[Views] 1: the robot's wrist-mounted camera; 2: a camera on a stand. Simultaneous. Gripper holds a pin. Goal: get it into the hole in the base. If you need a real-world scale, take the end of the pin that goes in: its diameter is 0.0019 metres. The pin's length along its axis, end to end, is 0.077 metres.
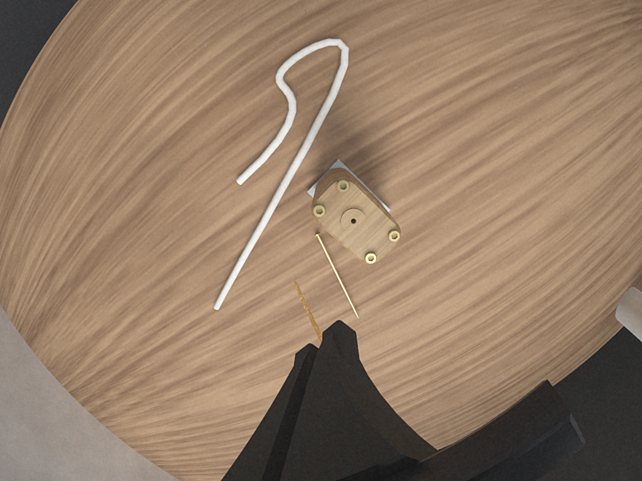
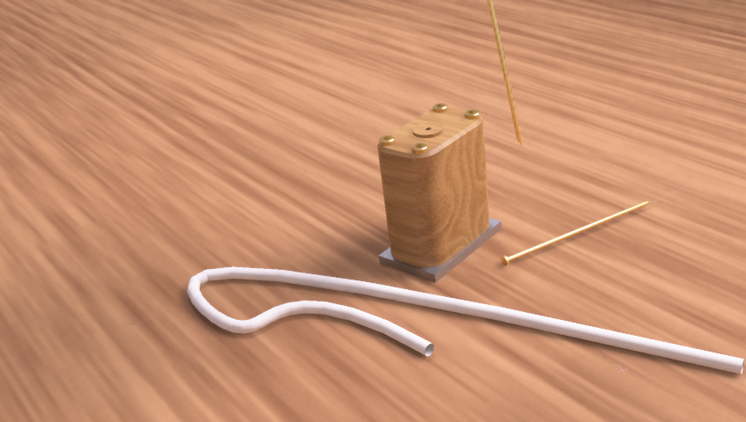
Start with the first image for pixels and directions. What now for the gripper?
Tilt the pin's rear end 15° to the left and 7° further from the camera, pivoting on its leading end. Shift the pin 28.2 mm to the right and 32.4 mm nearer to the camera. Then push it straight in.
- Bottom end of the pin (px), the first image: (294,280)
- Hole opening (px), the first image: (353,221)
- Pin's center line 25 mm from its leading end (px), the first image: (303,300)
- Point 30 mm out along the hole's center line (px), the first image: (360,243)
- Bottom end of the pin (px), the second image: (520,145)
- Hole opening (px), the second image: (427,128)
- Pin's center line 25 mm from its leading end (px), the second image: (506,78)
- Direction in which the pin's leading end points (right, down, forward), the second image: [0.24, 0.94, 0.22]
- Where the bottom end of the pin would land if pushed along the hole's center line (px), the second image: (521,148)
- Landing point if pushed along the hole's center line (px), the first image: (294,279)
